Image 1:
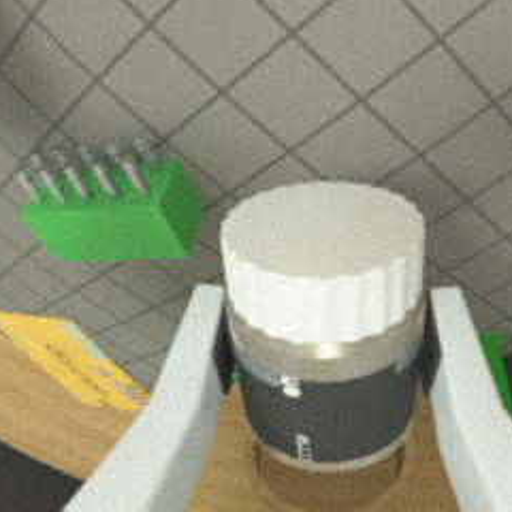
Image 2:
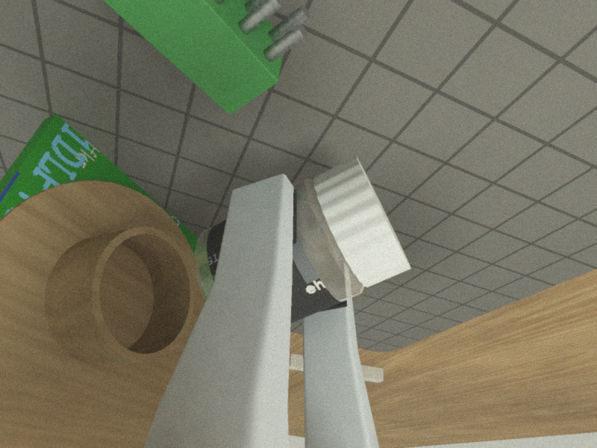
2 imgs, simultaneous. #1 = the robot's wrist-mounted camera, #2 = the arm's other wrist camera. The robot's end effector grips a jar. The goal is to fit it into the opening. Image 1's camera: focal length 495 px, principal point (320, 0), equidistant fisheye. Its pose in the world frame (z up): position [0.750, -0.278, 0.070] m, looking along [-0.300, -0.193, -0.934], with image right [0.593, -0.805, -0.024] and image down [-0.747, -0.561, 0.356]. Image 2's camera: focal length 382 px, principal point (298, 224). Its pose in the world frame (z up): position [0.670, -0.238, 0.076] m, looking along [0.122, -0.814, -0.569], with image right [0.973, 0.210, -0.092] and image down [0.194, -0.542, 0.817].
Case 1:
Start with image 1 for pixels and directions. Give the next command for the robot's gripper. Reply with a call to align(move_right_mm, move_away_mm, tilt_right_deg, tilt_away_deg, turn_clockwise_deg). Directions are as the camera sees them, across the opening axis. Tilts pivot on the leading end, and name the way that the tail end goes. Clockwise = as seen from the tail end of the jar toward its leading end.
align(0.0, 1.0, 3, -17, 0)

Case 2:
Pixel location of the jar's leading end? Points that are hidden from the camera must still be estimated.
(330, 414)

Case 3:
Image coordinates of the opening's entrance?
(329, 448)

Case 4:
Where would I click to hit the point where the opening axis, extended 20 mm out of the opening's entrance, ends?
(330, 424)

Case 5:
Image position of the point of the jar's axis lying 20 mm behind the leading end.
(327, 350)

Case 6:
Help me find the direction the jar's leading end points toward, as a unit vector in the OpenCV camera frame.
[0.04, 1.00, 0.06]

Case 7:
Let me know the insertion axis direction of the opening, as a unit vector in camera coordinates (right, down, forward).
[0.00, 0.93, 0.36]

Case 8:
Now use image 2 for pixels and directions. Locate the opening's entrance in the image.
(151, 291)

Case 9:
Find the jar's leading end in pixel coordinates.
(227, 285)

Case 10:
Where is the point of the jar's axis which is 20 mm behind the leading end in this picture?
(287, 256)

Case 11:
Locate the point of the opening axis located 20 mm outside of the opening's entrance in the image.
(201, 285)

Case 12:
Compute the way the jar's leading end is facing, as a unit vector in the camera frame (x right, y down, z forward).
[-0.87, 0.43, 0.23]

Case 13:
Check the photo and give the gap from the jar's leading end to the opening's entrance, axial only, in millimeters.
29.3 mm

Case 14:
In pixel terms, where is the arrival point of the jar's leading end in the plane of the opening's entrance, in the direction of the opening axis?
(150, 294)

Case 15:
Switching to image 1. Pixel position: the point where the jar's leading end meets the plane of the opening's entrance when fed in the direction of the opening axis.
(329, 451)
